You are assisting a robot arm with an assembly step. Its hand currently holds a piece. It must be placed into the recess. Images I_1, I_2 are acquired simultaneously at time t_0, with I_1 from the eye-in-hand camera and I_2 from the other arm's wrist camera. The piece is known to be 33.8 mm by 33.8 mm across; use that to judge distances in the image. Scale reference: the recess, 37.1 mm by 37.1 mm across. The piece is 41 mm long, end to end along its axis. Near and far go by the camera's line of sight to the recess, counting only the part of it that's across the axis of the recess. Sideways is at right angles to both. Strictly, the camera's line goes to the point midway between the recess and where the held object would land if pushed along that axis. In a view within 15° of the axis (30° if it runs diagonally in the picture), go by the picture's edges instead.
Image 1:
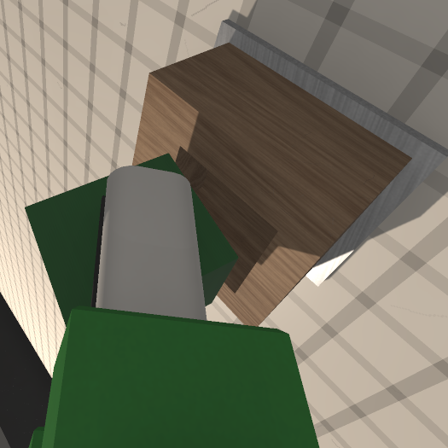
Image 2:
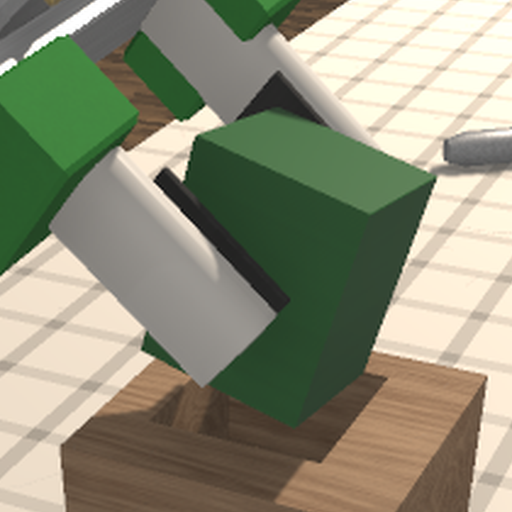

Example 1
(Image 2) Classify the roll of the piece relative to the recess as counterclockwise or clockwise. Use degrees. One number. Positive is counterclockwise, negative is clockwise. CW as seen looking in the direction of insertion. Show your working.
Across its leading end, its midline runs from [182, 326] to [330, 400]
Matched to the recess, that would run from [181, 327] to [332, 399]
So it's rolled about 2° clockwise
Answer: -2
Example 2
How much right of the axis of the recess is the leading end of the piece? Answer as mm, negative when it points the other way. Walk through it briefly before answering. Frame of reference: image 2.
Leading end at [255, 362], recess at [271, 398]
Gap along the axis ≈ 10.8 mm
Pushed straight in, it lands at [254, 411]
Its miss has a component of 16.2 px left
Scale that way ≈ 4.94 px/mm
Offset = 16.2 / 4.94 = 3.3 mm
Answer: -3.3
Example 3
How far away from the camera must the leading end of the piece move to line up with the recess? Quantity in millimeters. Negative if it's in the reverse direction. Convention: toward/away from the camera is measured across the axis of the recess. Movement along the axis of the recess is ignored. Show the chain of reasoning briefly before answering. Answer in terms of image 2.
Image 2: leading end at [255, 362], recess at [271, 398]
Image 1: leading end at [191, 230], recess at [208, 221]
Let g be the gap along the axis, d the offset away from image 2's camera, and s the offset to the right in image 2
s ≈ -3.3 mm
In image 2 it looks 6.8 mm out along the axis: 0.87 g + 0.49 d = 6.8
In image 1 it looks -1.0 mm across the axis (down is positive): 0.65 d - 0.76 s = -1.0
Solving: g = 10.9 mm, d = -5.4 mm
Answer: 5.4
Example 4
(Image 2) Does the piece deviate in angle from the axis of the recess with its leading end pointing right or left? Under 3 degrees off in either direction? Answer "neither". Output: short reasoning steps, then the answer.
Leading end at [255, 362]
30 mm back along its center line: [302, 216]
If it were straight, that would be at [257, 212]
The difference has a component of 44.4 px right
At about 5.54 px/mm, that's 44.4 / 5.54 = 8.0 mm
Its back end leans asin(8.0 / 30) = 15° that way, so its leading end points left
Answer: Left
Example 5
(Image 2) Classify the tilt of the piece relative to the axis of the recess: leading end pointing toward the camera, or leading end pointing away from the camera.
Toward
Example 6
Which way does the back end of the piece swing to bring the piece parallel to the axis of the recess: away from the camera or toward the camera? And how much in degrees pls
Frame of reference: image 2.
Toward, 2 degrees
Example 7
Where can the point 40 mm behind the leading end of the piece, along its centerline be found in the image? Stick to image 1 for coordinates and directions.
[58, 290]
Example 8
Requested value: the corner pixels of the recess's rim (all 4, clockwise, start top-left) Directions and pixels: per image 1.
[180, 145], [278, 231], [234, 293], [159, 215]
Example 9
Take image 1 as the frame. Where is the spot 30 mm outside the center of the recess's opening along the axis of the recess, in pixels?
[136, 275]
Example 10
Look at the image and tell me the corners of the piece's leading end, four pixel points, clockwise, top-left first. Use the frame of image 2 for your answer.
[140, 351], [221, 304], [363, 373], [294, 429]
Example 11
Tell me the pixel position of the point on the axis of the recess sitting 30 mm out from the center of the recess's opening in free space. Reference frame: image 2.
[274, 257]
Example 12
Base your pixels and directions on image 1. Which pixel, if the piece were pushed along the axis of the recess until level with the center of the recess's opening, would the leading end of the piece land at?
[215, 212]
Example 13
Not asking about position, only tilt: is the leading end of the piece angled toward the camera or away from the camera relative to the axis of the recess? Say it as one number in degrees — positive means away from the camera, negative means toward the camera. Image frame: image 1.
-12
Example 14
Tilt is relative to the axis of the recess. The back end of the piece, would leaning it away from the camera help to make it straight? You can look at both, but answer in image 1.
No
